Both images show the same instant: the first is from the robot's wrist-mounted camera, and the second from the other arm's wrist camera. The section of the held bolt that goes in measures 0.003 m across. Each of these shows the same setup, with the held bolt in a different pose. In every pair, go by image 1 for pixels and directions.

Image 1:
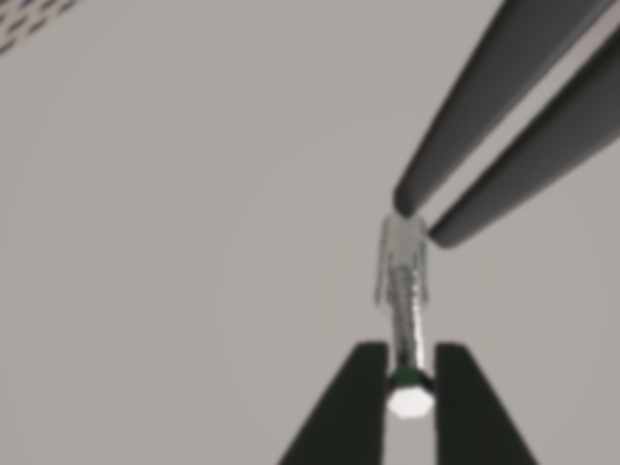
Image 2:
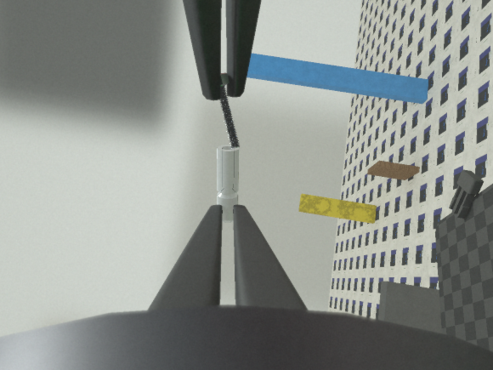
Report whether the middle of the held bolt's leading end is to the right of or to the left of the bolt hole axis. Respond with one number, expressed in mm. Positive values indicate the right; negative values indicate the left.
0.0
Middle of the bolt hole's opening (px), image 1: (401, 297)
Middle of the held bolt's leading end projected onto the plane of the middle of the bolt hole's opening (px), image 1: (402, 270)

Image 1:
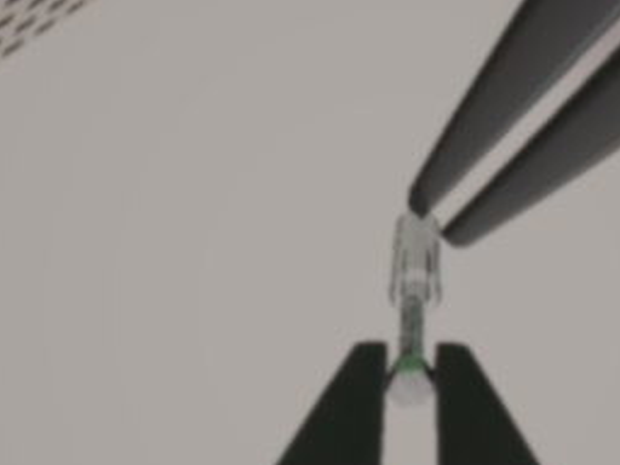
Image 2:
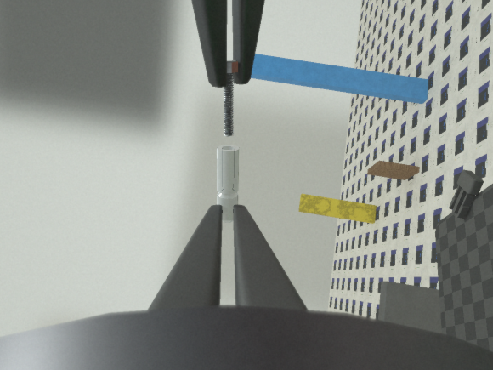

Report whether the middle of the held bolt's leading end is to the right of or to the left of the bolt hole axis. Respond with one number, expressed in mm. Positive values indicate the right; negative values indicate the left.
-0.3
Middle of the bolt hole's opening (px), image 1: (415, 293)
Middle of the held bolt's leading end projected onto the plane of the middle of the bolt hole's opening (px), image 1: (412, 293)

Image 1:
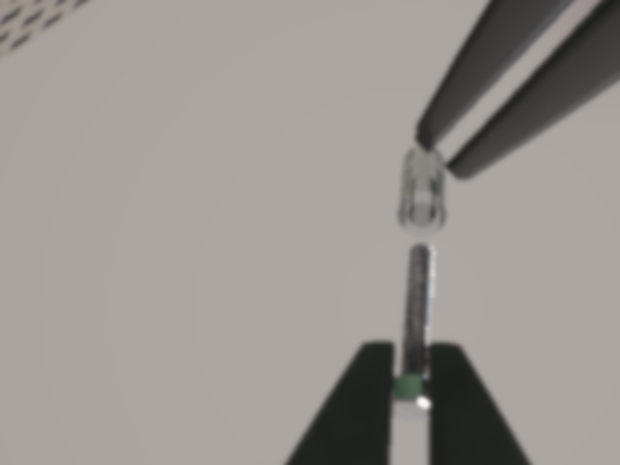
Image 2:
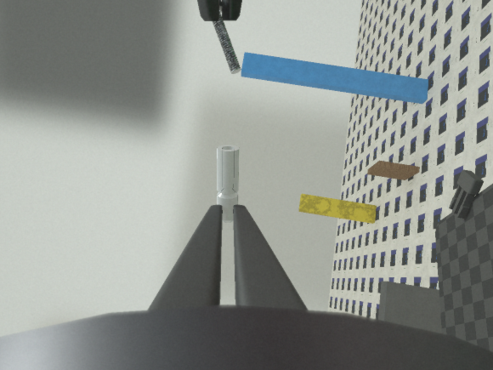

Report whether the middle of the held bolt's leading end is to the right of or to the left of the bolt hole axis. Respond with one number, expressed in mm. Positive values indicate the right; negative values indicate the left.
0.2
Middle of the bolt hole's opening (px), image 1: (422, 214)
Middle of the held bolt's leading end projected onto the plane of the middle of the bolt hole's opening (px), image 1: (424, 190)

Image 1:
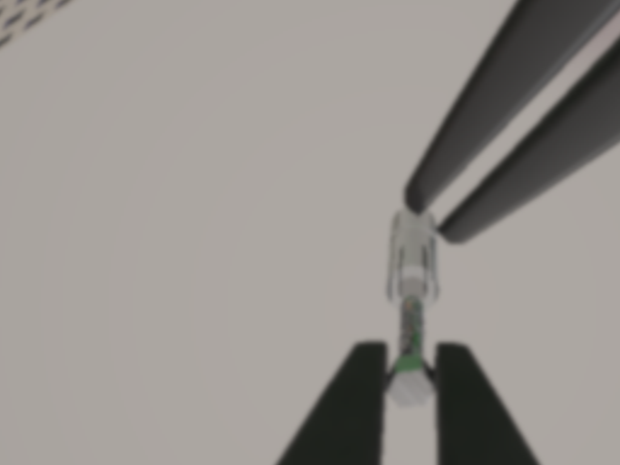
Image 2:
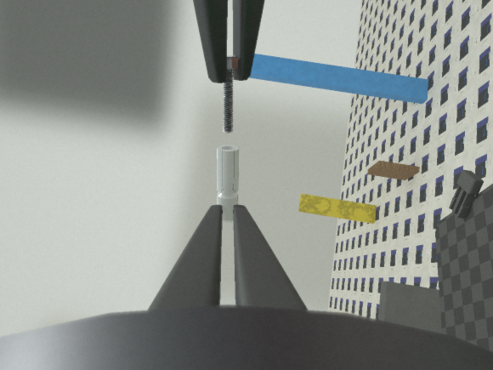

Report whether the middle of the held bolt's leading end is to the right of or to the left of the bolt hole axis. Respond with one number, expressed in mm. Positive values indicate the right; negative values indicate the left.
0.0
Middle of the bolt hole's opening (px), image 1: (412, 290)
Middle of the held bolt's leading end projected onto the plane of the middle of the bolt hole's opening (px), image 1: (412, 290)

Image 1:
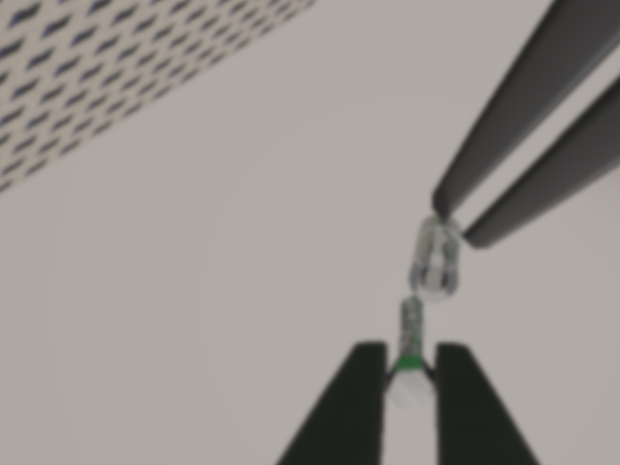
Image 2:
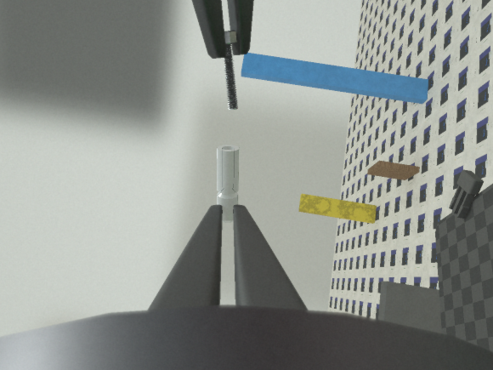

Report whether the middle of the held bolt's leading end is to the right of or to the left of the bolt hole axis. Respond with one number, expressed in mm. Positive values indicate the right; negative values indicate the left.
-2.1
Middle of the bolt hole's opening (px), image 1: (433, 279)
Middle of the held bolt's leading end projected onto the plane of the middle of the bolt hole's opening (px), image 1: (417, 279)
